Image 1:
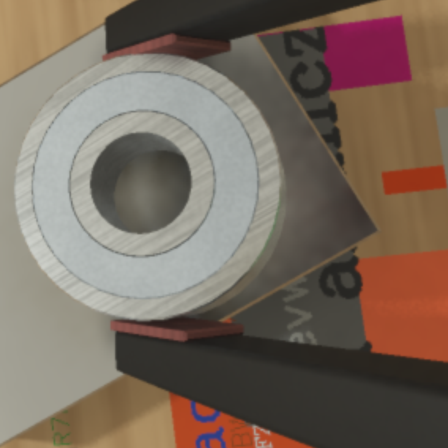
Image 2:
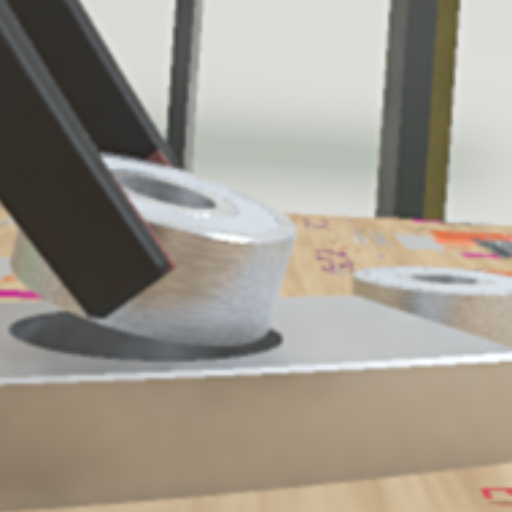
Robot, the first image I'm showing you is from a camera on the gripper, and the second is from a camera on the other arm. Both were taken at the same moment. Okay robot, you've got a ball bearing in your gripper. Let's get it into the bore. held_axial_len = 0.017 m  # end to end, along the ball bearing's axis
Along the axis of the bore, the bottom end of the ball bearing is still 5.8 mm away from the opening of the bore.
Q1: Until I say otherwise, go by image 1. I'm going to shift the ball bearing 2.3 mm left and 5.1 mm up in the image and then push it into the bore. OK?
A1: Not yet. Tilt the ball bearing's top 13.7 deg right and 5.3 deg down in the image, pivoting on its bottom. Then make that move, and slide it straight in.
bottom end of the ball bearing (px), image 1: (159, 195)
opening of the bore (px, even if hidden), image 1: (145, 169)
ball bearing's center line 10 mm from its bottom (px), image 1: (148, 188)
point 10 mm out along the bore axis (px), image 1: (147, 166)
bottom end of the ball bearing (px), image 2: (140, 290)
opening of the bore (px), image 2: (146, 332)
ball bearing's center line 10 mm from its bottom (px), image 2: (155, 233)
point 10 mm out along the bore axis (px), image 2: (148, 270)
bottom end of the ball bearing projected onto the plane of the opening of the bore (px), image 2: (139, 325)
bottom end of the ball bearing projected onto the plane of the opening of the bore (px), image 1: (157, 196)

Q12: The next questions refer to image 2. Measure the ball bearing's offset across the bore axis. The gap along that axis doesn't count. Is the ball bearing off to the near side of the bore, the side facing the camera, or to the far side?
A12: far

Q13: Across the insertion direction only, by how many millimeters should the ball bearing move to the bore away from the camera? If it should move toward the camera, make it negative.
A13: -5.5 mm
